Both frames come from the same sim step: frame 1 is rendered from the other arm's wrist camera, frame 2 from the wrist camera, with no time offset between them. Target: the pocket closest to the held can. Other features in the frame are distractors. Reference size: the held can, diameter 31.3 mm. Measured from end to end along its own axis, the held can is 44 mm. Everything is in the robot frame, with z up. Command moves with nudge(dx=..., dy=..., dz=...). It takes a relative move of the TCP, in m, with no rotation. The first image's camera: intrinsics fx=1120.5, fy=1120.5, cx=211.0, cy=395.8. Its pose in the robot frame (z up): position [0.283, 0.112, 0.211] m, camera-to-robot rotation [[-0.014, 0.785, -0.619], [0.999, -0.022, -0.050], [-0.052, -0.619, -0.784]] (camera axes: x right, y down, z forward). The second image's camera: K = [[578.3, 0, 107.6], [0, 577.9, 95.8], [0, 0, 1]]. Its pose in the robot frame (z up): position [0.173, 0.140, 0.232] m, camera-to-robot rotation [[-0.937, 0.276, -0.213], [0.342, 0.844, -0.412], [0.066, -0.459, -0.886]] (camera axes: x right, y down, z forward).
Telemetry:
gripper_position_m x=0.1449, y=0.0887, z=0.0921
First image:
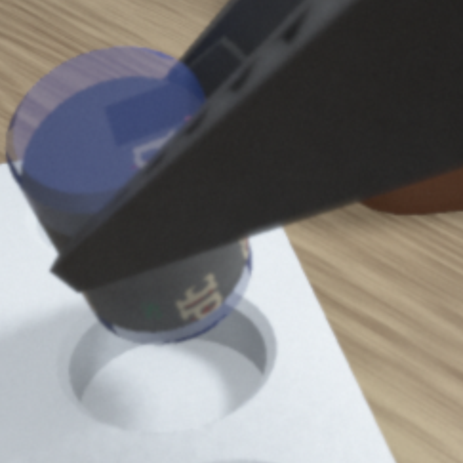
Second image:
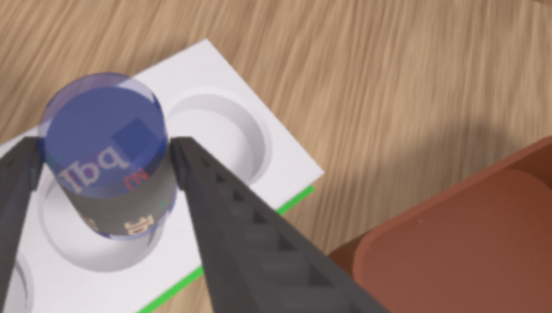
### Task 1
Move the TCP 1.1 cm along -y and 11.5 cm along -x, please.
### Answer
nudge(dx=-0.1150, dy=-0.0110, dz=0.0000)
